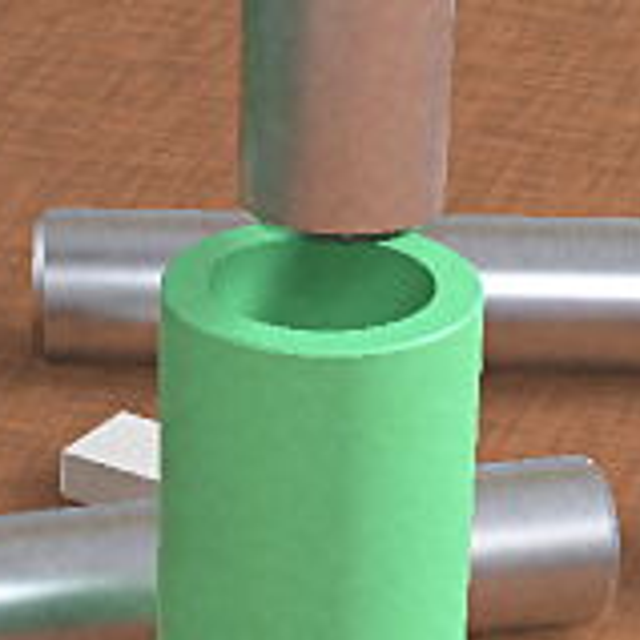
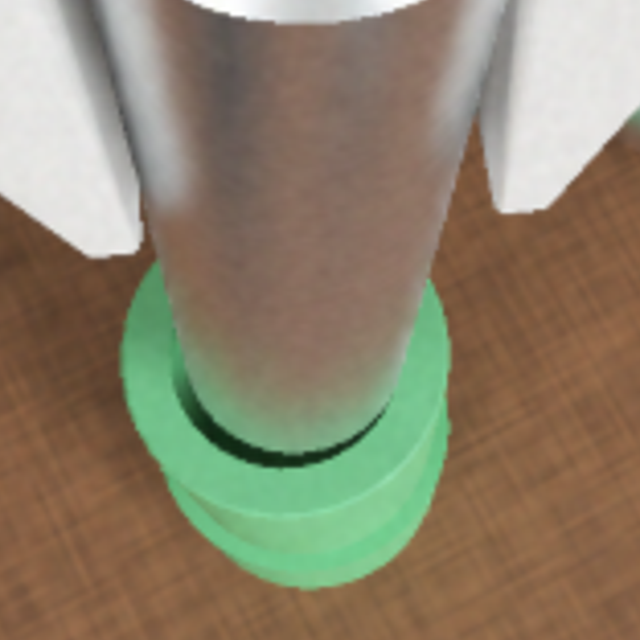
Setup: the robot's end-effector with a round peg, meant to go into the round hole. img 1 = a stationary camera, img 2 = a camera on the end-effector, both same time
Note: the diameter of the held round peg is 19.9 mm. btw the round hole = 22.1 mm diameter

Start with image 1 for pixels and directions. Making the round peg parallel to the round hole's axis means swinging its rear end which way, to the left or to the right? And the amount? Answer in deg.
right, 0.1°

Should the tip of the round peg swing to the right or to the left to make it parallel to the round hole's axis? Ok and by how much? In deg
left, 0.1°

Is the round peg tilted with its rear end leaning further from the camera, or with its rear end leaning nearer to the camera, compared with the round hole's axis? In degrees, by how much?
further, 3.6°

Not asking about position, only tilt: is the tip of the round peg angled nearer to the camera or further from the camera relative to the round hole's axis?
nearer

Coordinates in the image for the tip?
(340, 213)

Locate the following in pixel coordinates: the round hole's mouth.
(322, 283)

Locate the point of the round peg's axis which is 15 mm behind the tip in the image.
(345, 55)

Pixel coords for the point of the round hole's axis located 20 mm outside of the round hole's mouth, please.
(329, 79)

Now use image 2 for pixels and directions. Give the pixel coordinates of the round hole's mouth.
(285, 352)

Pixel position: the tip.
(294, 347)

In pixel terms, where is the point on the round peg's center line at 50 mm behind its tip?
(297, 152)

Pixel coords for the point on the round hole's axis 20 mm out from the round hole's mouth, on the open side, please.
(273, 305)

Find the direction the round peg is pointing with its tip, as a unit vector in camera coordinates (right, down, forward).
[-0.06, 0.31, 0.95]

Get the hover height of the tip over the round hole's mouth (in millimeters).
6.9 mm

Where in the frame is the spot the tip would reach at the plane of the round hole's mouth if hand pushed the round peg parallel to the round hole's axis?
(297, 361)

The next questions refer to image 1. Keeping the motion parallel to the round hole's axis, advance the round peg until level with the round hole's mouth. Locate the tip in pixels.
(337, 282)

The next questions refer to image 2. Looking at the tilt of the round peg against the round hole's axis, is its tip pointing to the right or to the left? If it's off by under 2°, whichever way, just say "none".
left

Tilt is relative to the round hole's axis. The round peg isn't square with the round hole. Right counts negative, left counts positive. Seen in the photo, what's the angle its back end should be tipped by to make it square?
2.6°
